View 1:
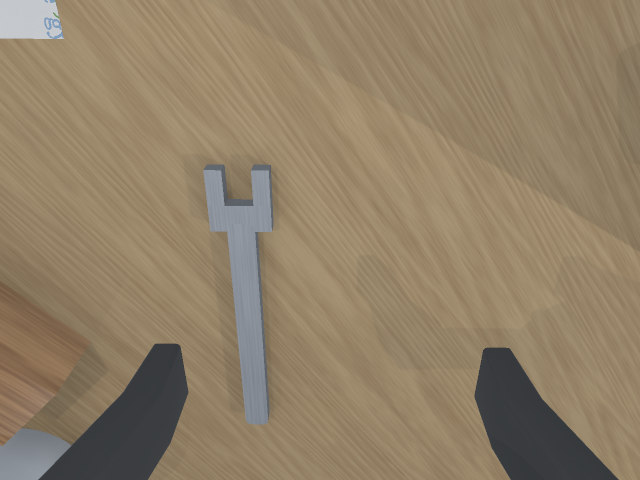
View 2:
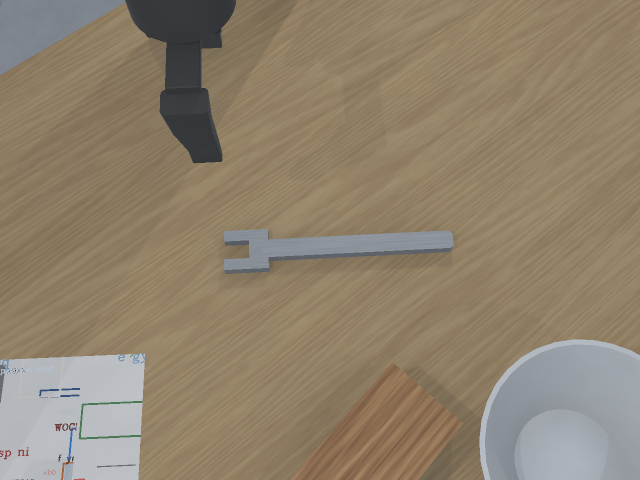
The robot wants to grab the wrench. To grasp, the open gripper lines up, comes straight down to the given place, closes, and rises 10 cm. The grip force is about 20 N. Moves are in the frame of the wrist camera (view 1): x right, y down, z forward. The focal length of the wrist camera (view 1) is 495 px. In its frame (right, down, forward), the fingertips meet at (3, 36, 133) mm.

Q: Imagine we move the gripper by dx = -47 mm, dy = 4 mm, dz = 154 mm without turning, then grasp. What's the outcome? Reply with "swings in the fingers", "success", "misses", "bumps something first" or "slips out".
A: misses

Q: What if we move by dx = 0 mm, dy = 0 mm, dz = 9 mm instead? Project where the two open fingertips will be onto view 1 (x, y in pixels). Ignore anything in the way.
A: (193, 361) and (467, 365)

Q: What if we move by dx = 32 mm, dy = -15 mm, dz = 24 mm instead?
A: (303, 304) and (554, 307)
